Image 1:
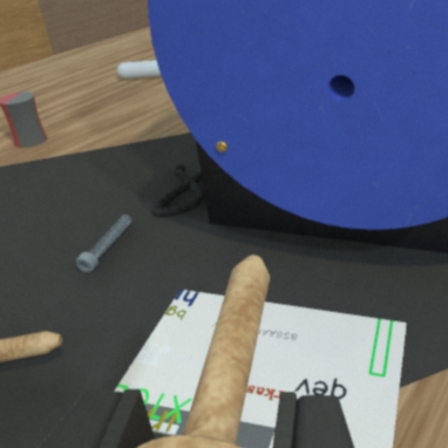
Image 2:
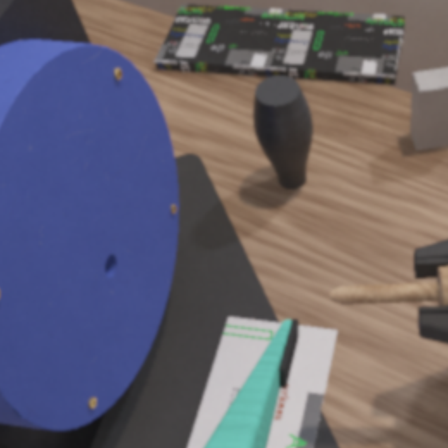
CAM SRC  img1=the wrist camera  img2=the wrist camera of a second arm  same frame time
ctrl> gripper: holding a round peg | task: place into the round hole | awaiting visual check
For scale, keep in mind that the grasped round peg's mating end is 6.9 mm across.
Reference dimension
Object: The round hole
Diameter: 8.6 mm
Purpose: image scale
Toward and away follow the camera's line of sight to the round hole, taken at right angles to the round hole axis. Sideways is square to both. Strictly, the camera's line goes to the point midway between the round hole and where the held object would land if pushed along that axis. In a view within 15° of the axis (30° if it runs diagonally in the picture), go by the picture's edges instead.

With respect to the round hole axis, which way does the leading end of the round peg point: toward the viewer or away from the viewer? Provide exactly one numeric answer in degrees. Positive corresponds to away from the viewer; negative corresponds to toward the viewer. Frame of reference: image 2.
-5
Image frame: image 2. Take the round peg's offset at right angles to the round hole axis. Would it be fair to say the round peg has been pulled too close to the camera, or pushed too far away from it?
pushed
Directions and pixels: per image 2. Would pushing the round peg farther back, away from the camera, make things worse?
Yes
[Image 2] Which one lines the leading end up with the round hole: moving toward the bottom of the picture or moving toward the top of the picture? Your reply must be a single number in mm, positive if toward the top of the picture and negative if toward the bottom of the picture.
1.2
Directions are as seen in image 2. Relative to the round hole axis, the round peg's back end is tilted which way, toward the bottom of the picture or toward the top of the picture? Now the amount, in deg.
9° up
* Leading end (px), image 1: [254, 262]
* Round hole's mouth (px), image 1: [341, 87]
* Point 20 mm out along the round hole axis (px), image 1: [327, 112]
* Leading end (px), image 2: [330, 295]
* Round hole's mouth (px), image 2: [111, 265]
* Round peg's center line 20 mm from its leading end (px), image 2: [385, 293]
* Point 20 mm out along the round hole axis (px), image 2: [162, 272]
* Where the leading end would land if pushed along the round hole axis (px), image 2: [113, 269]
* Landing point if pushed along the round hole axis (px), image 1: [341, 94]
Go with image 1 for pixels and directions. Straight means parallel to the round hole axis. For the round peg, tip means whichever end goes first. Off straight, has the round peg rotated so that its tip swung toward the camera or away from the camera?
Away from the camera
